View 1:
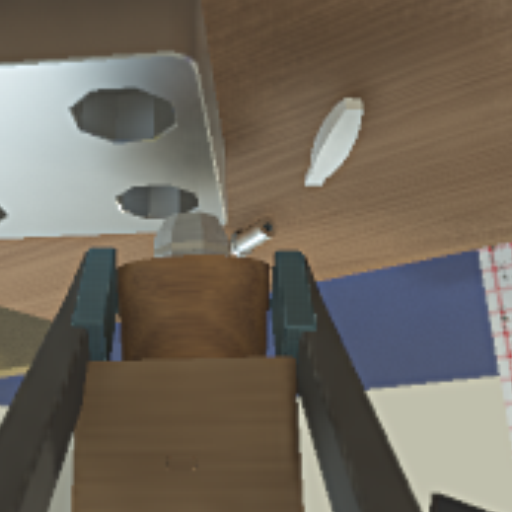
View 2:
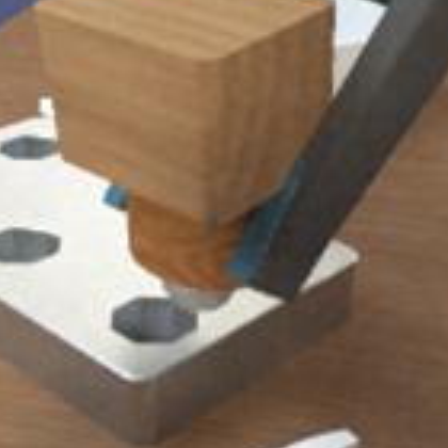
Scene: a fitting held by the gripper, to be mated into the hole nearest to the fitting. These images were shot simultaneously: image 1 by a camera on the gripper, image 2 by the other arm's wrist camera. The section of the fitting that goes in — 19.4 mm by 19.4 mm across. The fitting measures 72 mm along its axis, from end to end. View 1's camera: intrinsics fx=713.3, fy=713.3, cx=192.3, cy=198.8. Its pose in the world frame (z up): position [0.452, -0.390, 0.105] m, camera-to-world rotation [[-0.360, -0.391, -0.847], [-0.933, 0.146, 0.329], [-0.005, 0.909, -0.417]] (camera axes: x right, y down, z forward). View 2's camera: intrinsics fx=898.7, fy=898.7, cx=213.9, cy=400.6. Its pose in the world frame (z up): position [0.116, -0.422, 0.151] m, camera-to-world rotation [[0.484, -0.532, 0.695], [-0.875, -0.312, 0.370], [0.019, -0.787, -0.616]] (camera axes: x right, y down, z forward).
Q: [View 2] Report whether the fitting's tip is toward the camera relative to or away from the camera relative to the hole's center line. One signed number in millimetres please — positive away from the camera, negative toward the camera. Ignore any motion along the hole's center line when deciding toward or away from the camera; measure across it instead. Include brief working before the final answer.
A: View 2: tip at [201, 296], hole at [154, 318]
View 1: tip at [192, 220], hole at [157, 203]
Let g be the gap along the axis, d the offset away from view 2's camera, and s the offset to the right in view 2
s ≈ 12.2 mm
In view 2 it looks 5.4 mm out along the axis: 0.84 g + 0.54 d - 0.02 s = 5.4
In view 1 it looks 4.3 mm out along the axis: 0.91 g - 0.23 d - 0.34 s = 4.3
Solving: g = 8.6 mm, d = -2.9 mm
Final answer: -2.9
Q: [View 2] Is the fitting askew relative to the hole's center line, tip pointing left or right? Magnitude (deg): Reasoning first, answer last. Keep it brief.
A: Tip at [201, 296]
50 mm back along its center line: [190, 108]
If it were straight, that would be at [204, 102]
The difference has a component of 14.3 px left
At about 4.56 px/mm, that's 14.3 / 4.56 = 3.1 mm
Its rear end leans asin(3.1 / 50) = 4° that way, so its tip points right
Final answer: 4° right
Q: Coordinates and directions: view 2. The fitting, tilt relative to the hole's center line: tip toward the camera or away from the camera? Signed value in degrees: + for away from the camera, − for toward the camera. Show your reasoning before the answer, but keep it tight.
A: If it were straight, the fitting would be seen about 59° from end-on
It's seen about 54° from end-on
Its rear end leans 59 - 54 = 5° toward the camera, so its tip points away from the camera
Final answer: 5
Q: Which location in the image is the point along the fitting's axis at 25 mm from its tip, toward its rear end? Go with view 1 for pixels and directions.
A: [193, 313]
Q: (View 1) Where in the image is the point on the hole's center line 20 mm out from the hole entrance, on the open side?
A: [155, 270]
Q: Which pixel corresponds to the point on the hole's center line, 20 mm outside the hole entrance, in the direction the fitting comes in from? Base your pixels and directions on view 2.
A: [152, 251]
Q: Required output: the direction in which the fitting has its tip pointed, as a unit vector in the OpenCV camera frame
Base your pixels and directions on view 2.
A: [0.04, 0.74, 0.67]
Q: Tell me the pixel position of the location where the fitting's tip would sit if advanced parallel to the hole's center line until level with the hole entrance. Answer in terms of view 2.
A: [201, 324]
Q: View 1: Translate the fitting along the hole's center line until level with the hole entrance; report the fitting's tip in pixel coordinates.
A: [192, 191]
